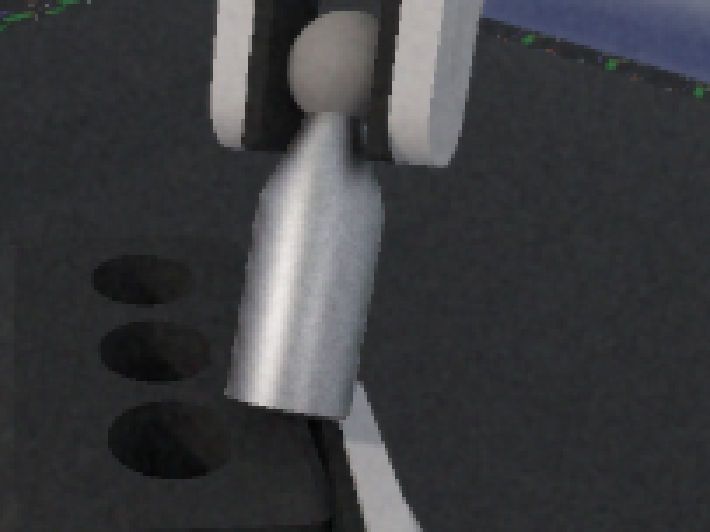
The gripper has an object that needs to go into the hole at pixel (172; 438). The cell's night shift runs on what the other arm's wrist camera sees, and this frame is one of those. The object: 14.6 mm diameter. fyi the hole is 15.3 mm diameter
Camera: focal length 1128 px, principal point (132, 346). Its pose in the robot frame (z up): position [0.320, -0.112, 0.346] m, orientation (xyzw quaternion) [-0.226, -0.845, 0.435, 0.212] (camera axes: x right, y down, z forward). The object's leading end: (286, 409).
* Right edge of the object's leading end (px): (344, 419)
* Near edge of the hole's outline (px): (166, 479)
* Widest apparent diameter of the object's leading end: 117 px
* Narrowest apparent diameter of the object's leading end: 11 px
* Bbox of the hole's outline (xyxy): [107, 401, 236, 479]
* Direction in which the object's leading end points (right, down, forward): [-0.16, 0.99, 0.06]
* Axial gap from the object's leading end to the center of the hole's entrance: 4.1 mm
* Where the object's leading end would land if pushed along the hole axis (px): (283, 437)
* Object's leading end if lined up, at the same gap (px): (173, 410)

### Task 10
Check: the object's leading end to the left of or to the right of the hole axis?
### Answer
Right

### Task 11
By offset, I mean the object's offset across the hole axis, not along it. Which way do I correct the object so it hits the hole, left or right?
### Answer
left

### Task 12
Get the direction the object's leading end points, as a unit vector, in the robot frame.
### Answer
[0.29, 0.38, -0.88]

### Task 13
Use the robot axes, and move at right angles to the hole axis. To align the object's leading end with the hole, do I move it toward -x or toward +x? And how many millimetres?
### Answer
+x, 11.0 mm

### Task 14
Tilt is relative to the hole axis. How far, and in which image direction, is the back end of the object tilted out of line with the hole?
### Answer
5° to the right

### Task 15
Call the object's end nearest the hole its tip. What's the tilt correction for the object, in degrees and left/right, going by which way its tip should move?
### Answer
5° right

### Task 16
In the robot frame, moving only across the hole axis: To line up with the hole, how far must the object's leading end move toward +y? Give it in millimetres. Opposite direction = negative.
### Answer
-7.0

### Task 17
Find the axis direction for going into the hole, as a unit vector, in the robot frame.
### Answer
[-0.12, 0.08, -0.99]

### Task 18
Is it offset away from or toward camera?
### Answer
Away

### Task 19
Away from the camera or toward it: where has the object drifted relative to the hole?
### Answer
Away from it

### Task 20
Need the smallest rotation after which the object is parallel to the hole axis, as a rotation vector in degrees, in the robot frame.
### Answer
[-18, 23, 4]

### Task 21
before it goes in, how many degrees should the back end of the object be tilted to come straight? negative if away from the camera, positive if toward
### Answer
+30°

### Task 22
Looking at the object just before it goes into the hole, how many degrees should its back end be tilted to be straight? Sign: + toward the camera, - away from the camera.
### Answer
+30°
